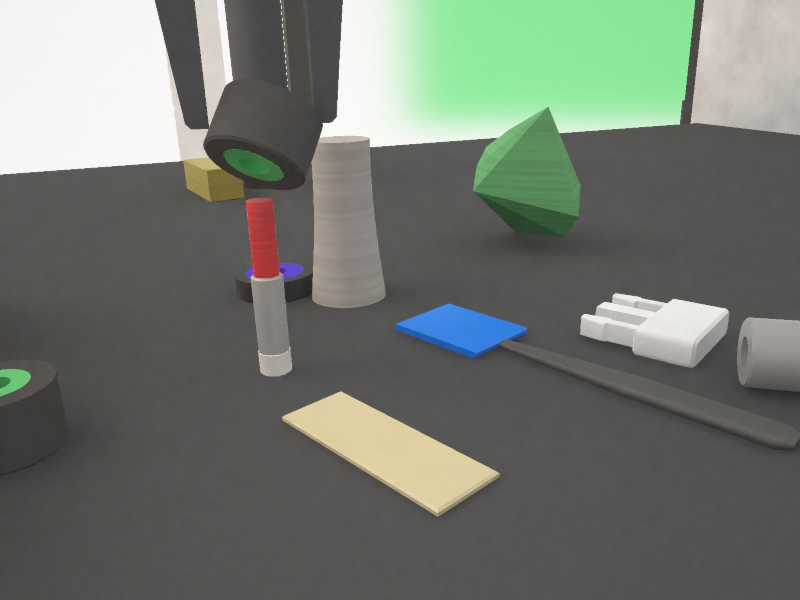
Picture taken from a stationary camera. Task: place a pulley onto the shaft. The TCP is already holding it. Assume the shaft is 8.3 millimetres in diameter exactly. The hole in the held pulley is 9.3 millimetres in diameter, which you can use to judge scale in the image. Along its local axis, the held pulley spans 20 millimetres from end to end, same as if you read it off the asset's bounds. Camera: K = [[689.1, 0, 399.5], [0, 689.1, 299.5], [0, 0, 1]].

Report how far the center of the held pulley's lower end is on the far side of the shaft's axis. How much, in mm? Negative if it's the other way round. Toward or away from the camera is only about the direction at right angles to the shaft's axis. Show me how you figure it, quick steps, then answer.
Leading end at [253, 166], shaft at [259, 200]
Gap along the axis ≈ 10.9 mm
Pushed straight on, it lands at [257, 201]
Its miss has a component of 0.9 px toward the camera
Scale that way ≈ 0.63 px/mm
Offset = 0.9 / 0.63 = 1.4 mm
So: -1.4
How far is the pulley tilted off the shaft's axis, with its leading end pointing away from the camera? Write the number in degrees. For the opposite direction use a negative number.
-32
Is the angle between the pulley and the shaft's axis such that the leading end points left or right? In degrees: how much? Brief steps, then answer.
Leading end at [253, 166]
10 mm back along its center line: [264, 137]
If it were straight, that would be at [250, 132]
The difference has a component of 13.3 px right
At about 3.36 px/mm, that's 13.3 / 3.36 = 4.0 mm
Its upper end leans asin(4.0 / 10) = 24° that way, so its leading end points left
So: 24 degrees left
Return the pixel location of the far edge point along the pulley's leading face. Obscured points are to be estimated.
[244, 181]
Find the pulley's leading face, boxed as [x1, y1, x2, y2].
[202, 137, 304, 191]
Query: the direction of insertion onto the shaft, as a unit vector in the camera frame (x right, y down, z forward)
[0.03, 0.94, 0.34]
